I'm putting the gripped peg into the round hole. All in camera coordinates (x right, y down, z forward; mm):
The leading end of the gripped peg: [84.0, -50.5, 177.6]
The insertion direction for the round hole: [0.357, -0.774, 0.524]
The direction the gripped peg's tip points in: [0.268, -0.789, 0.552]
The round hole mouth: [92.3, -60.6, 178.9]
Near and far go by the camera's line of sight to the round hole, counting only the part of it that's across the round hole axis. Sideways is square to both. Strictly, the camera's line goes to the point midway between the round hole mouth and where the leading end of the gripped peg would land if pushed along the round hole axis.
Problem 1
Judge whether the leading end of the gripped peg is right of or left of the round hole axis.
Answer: Left
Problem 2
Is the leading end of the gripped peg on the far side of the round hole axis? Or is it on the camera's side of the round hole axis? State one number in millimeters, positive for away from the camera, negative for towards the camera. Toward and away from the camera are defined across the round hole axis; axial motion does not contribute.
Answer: 3.2
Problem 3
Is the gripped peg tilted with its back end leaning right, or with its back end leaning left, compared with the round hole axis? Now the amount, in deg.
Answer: Right, 5°
